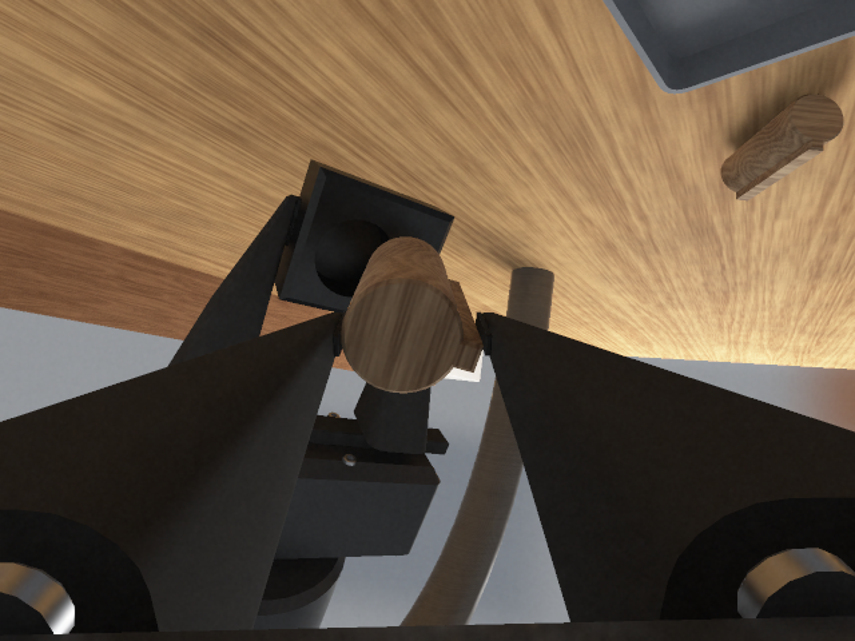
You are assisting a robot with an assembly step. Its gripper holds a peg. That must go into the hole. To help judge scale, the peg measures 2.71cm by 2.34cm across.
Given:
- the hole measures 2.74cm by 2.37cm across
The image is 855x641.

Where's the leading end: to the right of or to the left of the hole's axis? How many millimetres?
13.3 mm right
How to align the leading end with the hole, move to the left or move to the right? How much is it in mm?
13.3 mm left
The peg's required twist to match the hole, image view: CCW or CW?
CW
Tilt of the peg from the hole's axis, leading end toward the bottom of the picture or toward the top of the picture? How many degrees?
7 deg down
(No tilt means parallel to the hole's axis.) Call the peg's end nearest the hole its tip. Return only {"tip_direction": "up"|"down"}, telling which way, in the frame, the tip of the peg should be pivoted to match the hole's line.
{"tip_direction": "up"}
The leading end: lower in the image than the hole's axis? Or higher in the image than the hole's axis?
lower
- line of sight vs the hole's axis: 22 deg
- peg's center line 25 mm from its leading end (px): (404, 299)
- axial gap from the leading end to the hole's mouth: 6.7 mm
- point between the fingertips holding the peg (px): (412, 320)
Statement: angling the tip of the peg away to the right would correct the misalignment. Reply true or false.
false
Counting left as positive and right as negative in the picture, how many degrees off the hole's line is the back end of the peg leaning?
19°
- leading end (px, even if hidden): (406, 276)
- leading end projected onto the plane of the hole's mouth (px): (399, 268)
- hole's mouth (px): (355, 259)
